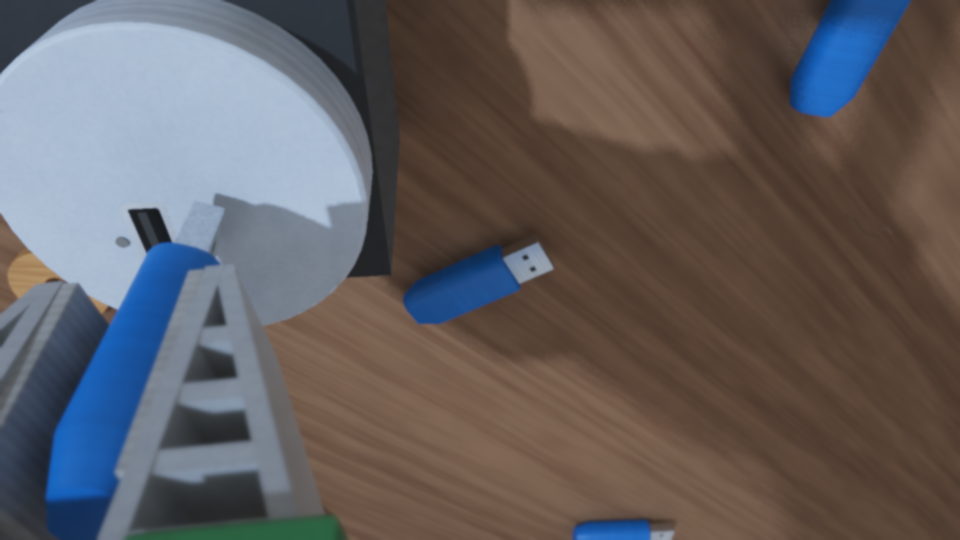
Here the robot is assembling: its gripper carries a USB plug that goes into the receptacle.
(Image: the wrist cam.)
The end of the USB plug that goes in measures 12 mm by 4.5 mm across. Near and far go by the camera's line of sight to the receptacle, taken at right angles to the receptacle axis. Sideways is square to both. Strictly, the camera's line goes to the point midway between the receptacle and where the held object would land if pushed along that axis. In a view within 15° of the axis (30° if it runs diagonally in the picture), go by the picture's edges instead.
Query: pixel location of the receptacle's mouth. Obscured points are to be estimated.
(156, 239)
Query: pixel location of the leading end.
(204, 233)
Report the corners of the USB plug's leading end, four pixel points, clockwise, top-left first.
(194, 199), (225, 207), (214, 265), (185, 258)
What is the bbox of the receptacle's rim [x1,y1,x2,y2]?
[126, 207, 183, 269]
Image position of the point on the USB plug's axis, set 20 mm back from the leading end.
(165, 326)
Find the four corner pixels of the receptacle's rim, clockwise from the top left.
(126, 208), (158, 207), (183, 268), (153, 269)
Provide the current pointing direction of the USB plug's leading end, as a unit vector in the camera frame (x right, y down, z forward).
[-0.06, -0.65, 0.76]
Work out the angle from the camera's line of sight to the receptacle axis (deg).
43
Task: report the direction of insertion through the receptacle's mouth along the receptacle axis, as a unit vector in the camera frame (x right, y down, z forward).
[-0.06, -0.65, 0.76]
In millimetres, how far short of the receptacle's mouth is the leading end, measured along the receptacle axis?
3.5 mm
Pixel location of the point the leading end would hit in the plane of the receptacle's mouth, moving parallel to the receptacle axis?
(210, 220)
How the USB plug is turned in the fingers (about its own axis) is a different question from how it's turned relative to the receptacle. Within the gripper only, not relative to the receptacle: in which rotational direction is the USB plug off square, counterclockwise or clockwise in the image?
Clockwise
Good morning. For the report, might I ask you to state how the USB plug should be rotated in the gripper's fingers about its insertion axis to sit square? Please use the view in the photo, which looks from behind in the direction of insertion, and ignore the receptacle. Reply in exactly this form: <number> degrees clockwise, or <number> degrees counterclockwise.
27 degrees counterclockwise
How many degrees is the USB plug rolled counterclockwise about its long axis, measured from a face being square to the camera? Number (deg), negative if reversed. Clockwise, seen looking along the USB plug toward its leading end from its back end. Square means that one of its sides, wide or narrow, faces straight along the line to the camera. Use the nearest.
+9
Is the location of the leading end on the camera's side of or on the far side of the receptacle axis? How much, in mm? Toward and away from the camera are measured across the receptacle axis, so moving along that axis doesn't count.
8.1 mm to the camera's side
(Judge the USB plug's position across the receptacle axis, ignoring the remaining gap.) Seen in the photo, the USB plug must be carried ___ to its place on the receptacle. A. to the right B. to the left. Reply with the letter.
B
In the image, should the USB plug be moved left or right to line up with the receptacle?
Left
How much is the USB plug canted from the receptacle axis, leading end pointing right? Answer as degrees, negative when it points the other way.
0
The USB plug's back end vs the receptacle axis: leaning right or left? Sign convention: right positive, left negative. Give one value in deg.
0
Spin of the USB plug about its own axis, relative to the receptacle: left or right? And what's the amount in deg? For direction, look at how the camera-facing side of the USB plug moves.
23 degrees right
